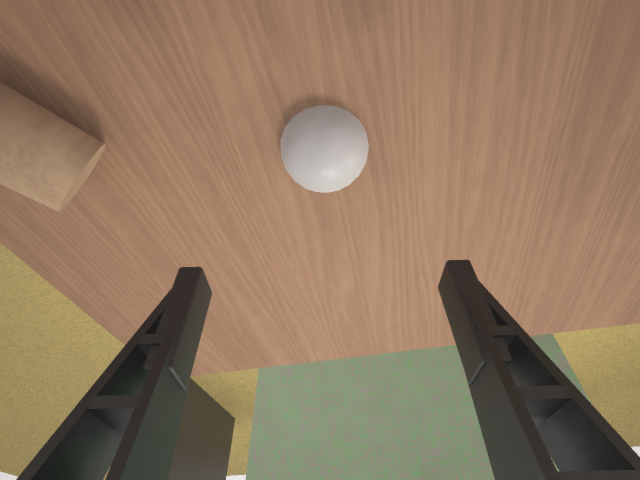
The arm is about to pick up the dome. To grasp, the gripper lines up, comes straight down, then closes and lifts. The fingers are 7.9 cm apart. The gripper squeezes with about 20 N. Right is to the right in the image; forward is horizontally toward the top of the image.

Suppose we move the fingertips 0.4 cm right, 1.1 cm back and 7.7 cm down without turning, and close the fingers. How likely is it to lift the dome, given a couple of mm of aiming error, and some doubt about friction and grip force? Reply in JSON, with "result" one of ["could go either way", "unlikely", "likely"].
{"result": "unlikely"}

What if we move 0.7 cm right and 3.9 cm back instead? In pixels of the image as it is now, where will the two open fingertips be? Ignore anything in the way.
[245, 339] and [435, 334]

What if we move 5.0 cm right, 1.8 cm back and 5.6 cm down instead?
[342, 213] and [504, 209]

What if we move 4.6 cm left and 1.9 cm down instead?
[96, 242] and [305, 237]

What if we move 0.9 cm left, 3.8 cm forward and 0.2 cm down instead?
[142, 182] and [439, 173]

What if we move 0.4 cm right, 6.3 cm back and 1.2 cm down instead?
[250, 343] and [411, 339]

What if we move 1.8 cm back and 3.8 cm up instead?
[193, 418] and [460, 412]

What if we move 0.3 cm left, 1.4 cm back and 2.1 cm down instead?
[219, 261] and [412, 256]

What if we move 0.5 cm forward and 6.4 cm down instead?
[235, 165] and [407, 160]
